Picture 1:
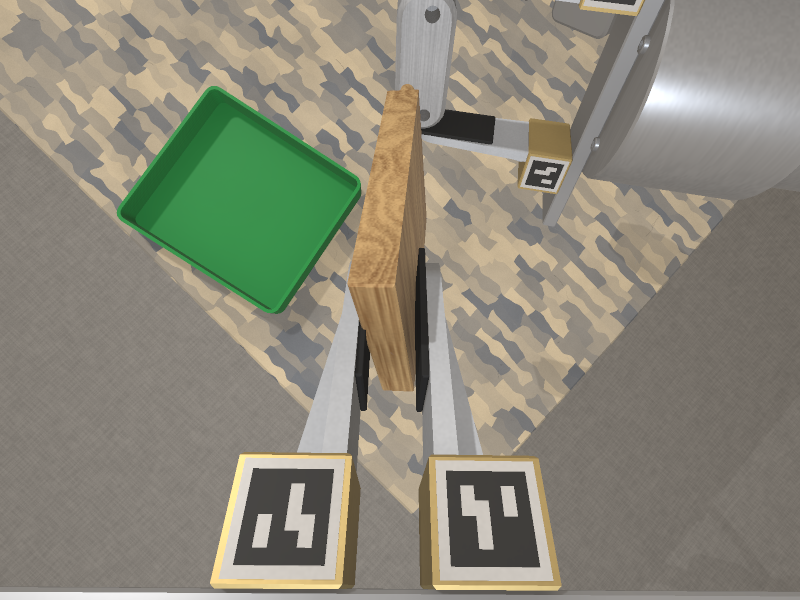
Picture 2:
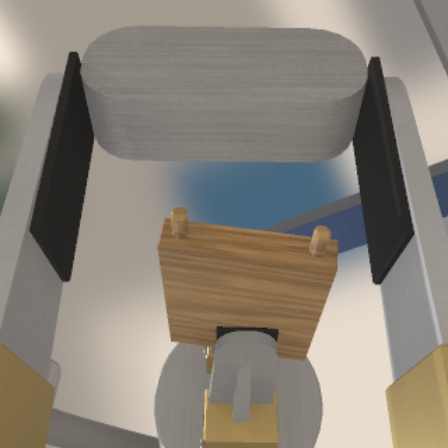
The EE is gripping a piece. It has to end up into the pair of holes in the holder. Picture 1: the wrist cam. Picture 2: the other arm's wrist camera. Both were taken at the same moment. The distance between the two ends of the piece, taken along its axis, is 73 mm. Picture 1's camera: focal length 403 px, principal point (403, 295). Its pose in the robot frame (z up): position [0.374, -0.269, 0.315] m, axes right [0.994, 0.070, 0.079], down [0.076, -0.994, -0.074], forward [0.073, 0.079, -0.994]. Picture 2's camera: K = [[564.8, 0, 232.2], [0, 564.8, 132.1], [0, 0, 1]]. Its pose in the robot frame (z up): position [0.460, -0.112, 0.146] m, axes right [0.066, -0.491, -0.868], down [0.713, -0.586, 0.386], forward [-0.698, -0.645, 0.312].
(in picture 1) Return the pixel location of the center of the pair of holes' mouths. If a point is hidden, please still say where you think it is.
(427, 69)
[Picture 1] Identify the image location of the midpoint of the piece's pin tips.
(412, 143)
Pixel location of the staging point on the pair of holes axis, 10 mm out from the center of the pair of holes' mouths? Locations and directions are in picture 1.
(428, 84)
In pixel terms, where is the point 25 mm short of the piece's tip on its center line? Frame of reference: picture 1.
(405, 196)
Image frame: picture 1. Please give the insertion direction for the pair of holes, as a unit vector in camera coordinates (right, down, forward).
[0.02, -0.82, 0.57]
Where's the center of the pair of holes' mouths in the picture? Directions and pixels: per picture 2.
(224, 134)
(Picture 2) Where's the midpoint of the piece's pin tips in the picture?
(250, 221)
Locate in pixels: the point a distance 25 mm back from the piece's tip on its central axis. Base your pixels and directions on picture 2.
(245, 271)
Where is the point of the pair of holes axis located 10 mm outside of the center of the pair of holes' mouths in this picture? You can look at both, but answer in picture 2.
(223, 169)
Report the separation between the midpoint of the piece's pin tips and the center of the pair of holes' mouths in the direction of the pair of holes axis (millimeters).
34
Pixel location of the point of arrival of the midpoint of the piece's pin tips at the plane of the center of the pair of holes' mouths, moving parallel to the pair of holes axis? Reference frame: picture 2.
(257, 117)
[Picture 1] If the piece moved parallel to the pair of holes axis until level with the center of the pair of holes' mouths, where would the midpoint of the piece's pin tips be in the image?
(412, 87)
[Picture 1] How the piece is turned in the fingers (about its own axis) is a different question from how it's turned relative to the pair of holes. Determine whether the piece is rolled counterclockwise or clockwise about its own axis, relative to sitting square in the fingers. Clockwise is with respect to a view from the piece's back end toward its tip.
counterclockwise
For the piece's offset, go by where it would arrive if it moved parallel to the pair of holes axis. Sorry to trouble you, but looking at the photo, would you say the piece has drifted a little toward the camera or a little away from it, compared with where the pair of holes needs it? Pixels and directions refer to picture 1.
away
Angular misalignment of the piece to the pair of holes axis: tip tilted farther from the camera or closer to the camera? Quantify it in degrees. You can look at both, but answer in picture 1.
1° farther
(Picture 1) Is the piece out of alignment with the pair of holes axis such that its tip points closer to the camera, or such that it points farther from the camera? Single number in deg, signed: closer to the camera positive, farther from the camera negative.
-1
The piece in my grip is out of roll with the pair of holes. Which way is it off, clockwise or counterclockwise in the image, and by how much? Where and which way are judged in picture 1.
Counterclockwise, by 8°.
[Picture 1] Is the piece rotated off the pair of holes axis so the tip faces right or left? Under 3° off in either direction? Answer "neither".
right
